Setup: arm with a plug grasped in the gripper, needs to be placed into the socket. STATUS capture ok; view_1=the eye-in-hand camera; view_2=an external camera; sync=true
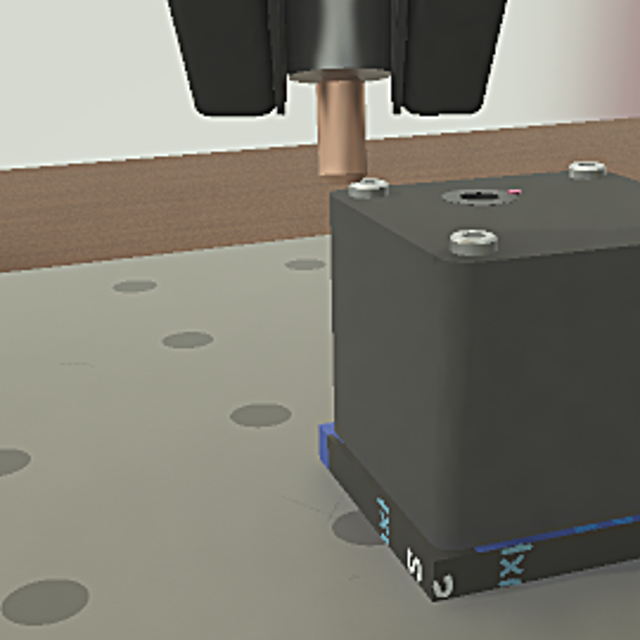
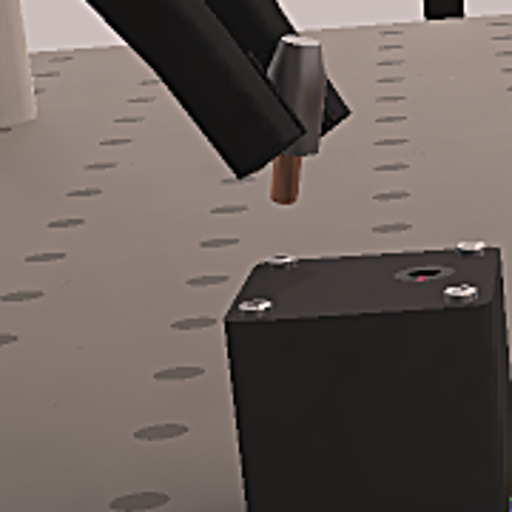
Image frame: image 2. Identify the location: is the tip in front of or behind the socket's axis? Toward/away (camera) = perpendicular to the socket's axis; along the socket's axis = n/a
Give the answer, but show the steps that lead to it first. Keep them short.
Image 2: tip at (283,202), socket at (424,273)
Image 1: tip at (343,182), socket at (479,196)
Let g be the gap along the axis, d the offset away from image 2's camera, and s the offset to the right in image 2
s ≈ -25.4 mm
In image 2 it looks 16.4 mm out along the axis: 0.98 g + 0.21 d + 0.01 s = 16.4
In image 1 it looks -15.5 mm across the axis (right is positive): -0.84 d - 0.54 s = -15.5
Solving: g = 9.5 mm, d = 34.8 mm
=> behind
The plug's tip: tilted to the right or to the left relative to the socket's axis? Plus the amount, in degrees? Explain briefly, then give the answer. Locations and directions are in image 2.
Tip at (283,202)
30 mm back along its center line: (299,51)
If it were straight, that would be at (266,48)
The difference has a component of 33.5 px to the right
At about 5.21 px/mm, that's 33.5 / 5.21 = 6.4 mm
Its back end leans asin(6.4 / 30) = 12° that way, so its tip points to the left
=> 12° left
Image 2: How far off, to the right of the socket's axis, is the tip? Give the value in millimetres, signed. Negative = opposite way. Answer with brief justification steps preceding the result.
Tip at (283,202), socket at (424,273)
Gap along the axis ≈ 9.2 mm
Pushed straight in, it lands at (288,248)
Its miss has a component of 132.5 px to the left
Scale that way ≈ 5.23 px/mm
Offset = 132.5 / 5.23 = 25.3 mm
=> -25.3
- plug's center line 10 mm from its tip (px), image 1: (340,86)
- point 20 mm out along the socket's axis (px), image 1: (487,48)
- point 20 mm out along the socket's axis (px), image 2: (414,167)
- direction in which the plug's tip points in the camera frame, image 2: [-0.15, 0.92, 0.37]
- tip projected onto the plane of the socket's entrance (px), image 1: (344,264)
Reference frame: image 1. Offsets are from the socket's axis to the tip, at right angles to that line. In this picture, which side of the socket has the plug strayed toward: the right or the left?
It has strayed toward the left.
